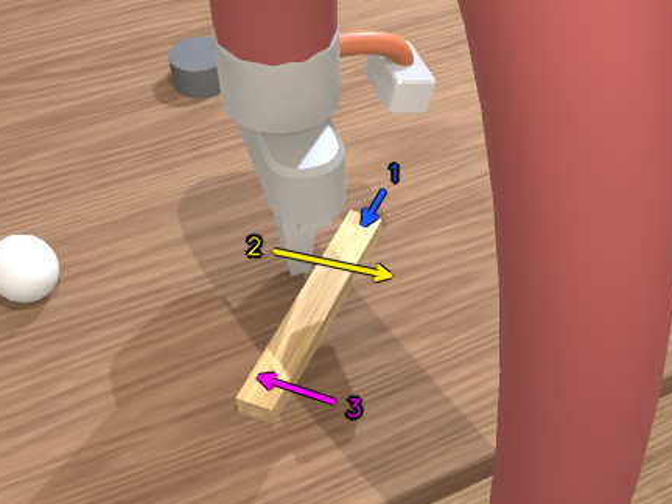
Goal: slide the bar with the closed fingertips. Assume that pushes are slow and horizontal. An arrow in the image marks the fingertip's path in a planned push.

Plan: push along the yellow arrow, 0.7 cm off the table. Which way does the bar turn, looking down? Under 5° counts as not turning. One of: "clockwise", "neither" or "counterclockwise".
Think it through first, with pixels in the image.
The push goes from (275, 251) to (389, 275).
In the image, it goes mostly right.
The center of mass is at (315, 308).
The push's line passes above the center of mass.
Pushing right, above the center of mass, turns it clockwise.
Answer: clockwise
